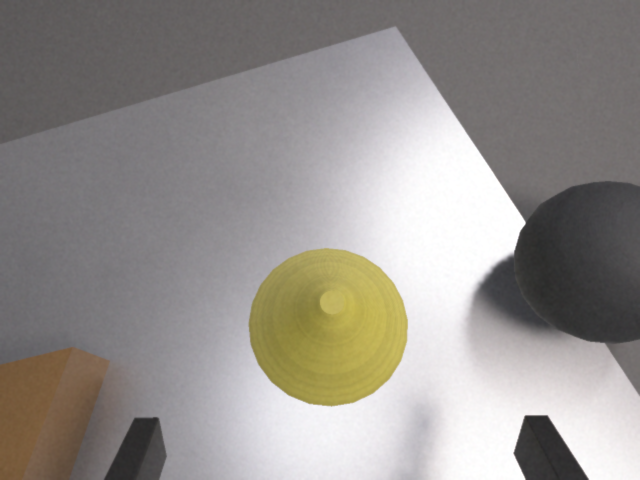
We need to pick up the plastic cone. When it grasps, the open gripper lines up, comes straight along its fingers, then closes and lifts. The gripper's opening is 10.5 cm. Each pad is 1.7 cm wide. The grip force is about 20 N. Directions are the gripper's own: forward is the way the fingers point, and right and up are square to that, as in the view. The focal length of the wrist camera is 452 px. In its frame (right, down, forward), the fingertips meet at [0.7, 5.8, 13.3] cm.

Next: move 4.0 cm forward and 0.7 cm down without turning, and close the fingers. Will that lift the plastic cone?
No
